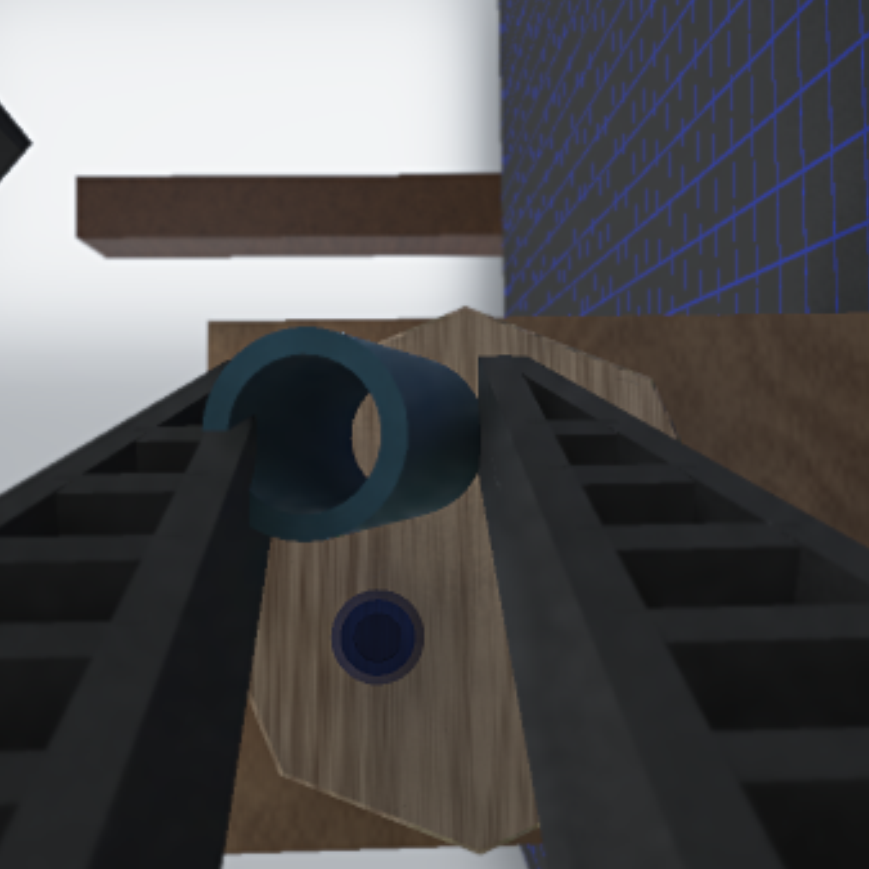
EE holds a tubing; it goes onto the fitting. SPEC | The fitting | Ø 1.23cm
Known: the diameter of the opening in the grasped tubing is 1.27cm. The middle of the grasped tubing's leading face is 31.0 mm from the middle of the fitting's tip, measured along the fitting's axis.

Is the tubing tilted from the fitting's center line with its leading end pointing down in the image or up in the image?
Up
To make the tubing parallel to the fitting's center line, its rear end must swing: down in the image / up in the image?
Up
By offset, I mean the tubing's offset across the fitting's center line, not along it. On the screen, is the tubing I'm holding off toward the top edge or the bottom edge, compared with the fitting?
top
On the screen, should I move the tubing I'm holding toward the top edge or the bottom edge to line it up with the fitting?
bottom
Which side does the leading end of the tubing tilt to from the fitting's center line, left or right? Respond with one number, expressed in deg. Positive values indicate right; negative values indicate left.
15
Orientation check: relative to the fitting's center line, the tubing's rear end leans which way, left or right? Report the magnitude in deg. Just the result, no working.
Left, 15 degrees
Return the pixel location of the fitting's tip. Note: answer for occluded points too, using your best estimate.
(377, 637)
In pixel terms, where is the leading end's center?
(408, 436)
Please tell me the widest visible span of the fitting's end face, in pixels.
76 px
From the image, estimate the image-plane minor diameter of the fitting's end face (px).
74 px
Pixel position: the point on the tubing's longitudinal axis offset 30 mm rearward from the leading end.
(324, 434)
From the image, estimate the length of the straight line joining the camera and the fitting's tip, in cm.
16.3 cm
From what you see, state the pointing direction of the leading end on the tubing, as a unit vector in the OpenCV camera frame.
[0.21, 0.05, 0.98]
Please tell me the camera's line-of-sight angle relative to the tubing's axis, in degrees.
14 degrees
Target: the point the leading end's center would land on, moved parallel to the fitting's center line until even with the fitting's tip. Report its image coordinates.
(403, 469)
